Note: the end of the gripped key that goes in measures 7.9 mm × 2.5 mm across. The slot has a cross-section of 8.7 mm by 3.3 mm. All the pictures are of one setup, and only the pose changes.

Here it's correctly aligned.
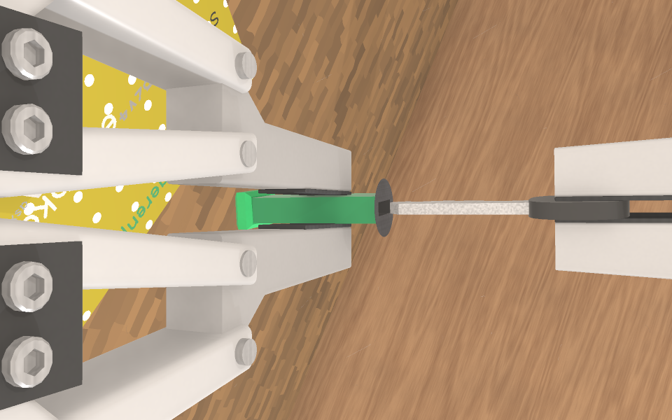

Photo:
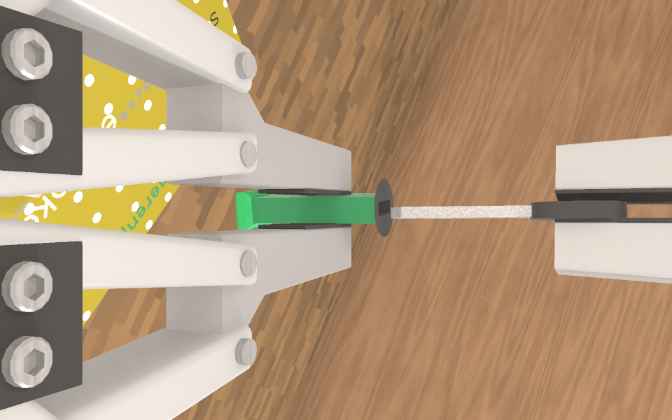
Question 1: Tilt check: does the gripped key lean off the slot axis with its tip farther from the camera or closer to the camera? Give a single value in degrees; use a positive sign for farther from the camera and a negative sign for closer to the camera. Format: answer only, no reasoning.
-7
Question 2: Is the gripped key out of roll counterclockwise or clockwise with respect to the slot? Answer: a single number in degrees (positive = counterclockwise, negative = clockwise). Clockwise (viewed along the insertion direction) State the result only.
-8
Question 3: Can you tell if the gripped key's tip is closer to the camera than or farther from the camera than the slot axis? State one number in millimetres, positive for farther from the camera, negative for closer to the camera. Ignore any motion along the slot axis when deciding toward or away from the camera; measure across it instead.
+0.8
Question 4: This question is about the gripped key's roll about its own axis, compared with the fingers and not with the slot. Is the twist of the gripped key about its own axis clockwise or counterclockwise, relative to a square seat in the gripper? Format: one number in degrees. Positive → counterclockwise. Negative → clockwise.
+9
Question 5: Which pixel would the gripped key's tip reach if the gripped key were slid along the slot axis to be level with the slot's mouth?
(385, 213)

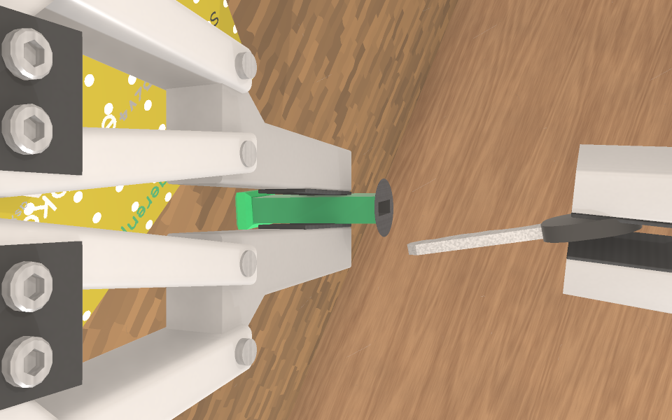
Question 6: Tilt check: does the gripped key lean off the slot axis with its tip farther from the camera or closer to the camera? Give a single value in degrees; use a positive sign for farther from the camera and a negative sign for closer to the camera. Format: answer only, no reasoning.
+3
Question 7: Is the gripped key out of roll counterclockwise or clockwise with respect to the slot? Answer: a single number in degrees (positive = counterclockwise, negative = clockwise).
+1
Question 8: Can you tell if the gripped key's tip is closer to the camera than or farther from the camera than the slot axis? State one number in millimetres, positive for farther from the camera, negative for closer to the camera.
+5.4
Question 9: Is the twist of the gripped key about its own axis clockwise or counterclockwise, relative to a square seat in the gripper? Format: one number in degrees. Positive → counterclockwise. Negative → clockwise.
-27
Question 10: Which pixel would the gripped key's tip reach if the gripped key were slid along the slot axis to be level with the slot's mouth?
(391, 248)

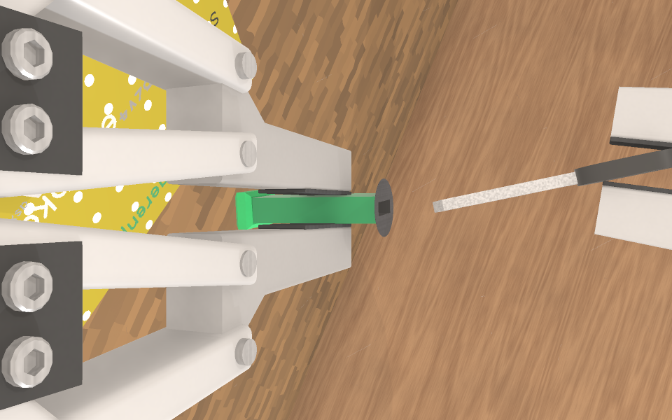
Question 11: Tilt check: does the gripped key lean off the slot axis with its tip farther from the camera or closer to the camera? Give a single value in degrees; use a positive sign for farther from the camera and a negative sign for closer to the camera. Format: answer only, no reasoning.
+1
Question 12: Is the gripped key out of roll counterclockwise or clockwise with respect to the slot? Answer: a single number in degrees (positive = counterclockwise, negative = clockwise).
-4
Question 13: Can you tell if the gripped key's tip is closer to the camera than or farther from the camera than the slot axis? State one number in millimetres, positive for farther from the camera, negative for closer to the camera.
+1.5
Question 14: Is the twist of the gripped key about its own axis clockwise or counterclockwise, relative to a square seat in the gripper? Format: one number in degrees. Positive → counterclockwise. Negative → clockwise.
0
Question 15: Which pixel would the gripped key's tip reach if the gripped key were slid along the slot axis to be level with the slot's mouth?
(386, 207)

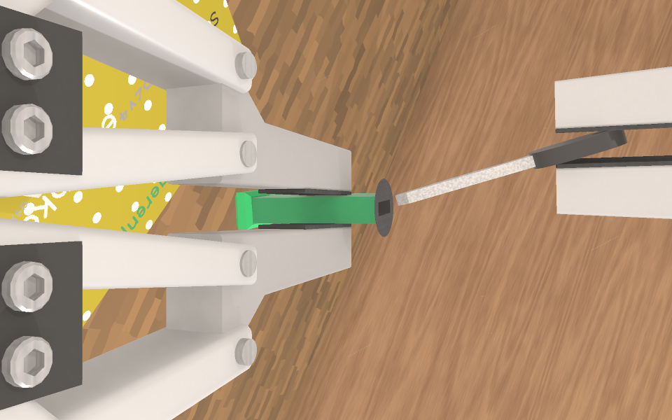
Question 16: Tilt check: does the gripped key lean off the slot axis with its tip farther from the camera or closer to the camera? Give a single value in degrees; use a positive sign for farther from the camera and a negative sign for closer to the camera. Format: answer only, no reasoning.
-9
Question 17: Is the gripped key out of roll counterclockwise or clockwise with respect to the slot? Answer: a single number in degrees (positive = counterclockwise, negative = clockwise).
+2
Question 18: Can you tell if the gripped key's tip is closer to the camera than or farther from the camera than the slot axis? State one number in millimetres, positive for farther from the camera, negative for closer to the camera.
-0.1
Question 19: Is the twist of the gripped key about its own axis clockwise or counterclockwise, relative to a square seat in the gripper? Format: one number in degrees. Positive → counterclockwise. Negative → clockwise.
-4
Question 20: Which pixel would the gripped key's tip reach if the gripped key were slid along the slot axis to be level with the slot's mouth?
(384, 200)

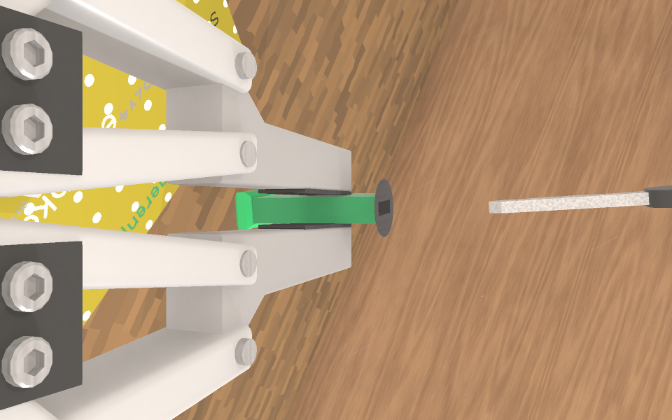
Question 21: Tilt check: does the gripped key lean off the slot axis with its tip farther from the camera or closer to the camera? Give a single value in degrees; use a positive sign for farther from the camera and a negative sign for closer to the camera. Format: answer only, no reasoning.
-3
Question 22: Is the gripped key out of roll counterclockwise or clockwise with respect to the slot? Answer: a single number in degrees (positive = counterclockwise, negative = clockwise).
-1
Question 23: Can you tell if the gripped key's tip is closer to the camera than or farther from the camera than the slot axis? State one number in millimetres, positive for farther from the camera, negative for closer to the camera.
+0.1
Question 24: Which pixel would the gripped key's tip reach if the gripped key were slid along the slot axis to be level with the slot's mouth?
(384, 207)

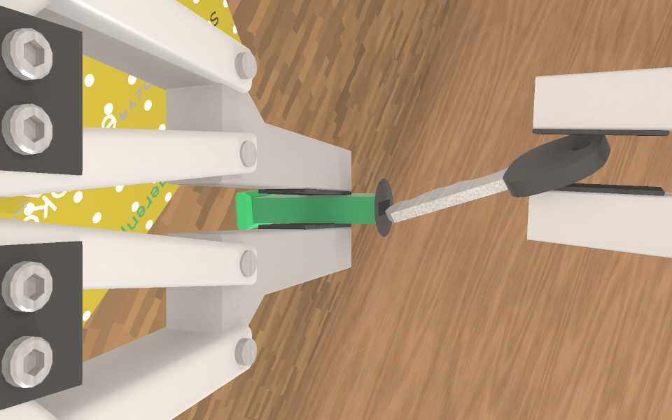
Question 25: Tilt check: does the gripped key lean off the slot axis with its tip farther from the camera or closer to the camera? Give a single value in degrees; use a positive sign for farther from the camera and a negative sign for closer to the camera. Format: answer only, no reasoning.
+16
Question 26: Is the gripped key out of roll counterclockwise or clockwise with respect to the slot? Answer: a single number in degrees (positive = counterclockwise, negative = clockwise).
+20
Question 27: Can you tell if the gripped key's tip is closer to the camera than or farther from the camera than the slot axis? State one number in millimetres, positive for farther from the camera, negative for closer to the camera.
+0.9
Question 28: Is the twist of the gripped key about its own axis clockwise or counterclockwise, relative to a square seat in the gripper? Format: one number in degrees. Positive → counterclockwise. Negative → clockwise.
+22
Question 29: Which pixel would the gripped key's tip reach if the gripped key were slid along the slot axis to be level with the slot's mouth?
(385, 213)

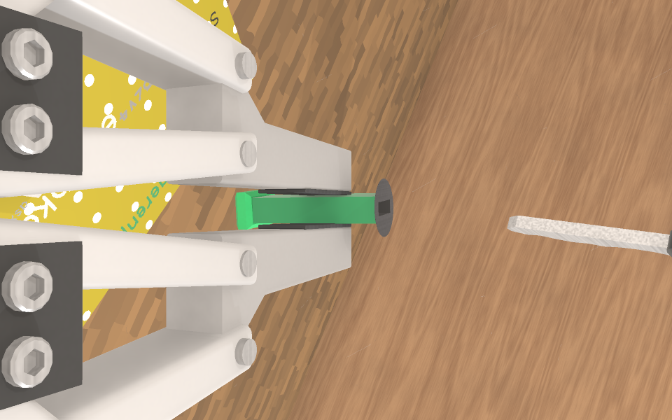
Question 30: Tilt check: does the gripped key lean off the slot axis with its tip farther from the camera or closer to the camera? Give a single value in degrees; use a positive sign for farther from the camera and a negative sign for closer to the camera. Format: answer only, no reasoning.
+17
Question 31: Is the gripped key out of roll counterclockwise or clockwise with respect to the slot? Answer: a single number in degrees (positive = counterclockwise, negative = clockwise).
-20
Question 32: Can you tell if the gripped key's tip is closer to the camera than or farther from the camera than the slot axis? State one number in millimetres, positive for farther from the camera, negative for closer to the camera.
-3.7
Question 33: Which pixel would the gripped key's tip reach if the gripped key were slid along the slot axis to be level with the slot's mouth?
(379, 223)
